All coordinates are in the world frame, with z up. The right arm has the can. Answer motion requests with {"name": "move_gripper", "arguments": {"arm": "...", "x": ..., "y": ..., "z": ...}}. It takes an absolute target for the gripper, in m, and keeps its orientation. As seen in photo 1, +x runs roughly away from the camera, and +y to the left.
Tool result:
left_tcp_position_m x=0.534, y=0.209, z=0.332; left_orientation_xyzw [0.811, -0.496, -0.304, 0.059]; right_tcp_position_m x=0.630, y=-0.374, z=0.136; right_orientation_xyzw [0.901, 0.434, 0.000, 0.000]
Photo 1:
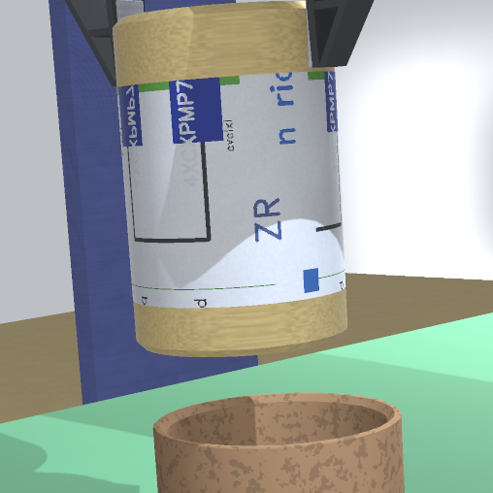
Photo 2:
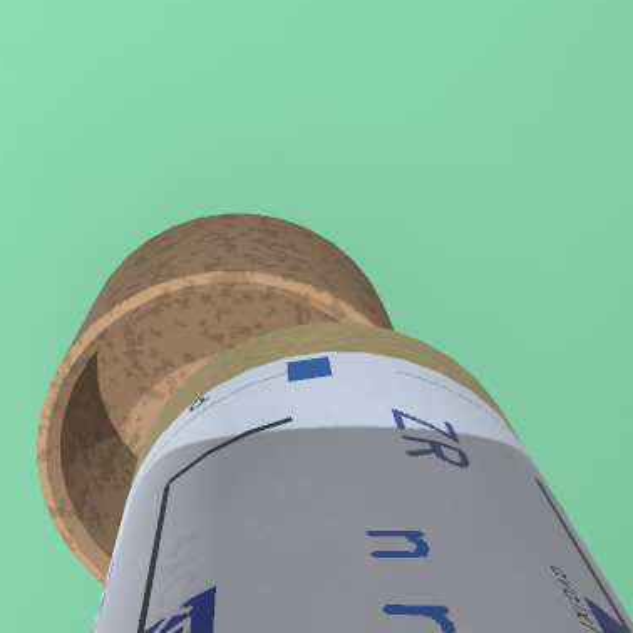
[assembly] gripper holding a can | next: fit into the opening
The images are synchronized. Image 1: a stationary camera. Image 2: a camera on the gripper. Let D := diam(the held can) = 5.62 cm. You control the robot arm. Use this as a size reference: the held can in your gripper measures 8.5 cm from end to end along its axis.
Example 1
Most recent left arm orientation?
[0.811, -0.496, -0.304, 0.059]
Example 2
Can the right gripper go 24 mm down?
{"name": "move_gripper", "arguments": {"arm": "right", "x": 0.630, "y": -0.374, "z": 0.112}}
